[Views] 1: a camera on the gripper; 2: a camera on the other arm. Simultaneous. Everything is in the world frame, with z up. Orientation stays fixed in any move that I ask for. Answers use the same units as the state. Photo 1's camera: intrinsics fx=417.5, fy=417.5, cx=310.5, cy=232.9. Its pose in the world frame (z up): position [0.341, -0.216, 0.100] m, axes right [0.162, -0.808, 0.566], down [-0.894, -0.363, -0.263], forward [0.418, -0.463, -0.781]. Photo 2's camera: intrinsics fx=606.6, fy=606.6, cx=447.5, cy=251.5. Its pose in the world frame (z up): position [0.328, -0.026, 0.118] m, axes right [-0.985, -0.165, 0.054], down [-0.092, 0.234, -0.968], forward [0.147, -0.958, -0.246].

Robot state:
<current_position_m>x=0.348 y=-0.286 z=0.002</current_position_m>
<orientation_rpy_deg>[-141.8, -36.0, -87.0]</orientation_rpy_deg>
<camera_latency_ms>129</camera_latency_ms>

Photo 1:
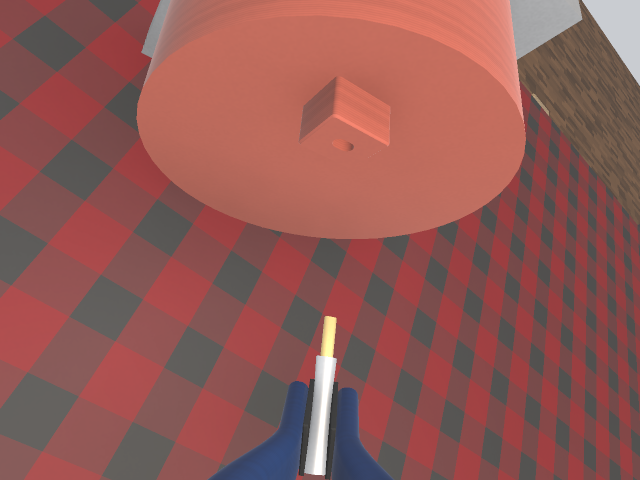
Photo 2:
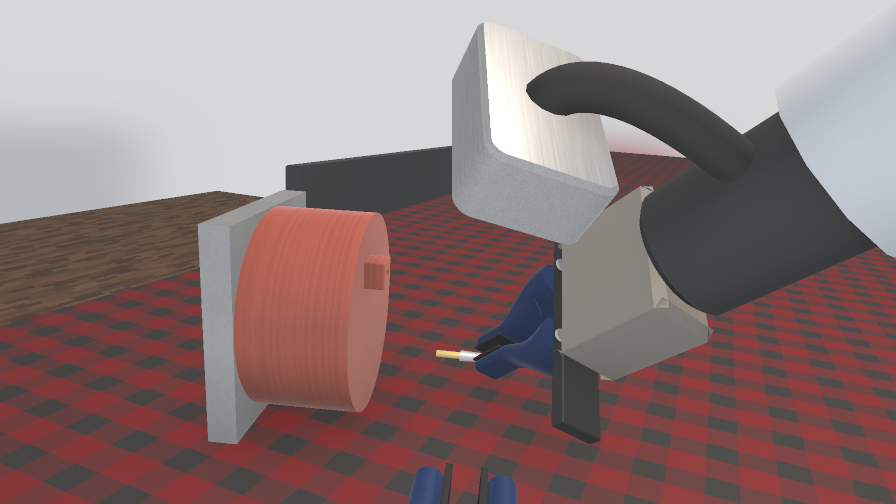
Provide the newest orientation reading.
[-141.8, -36.0, -87.0]
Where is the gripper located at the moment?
x=0.348 y=-0.286 z=0.002
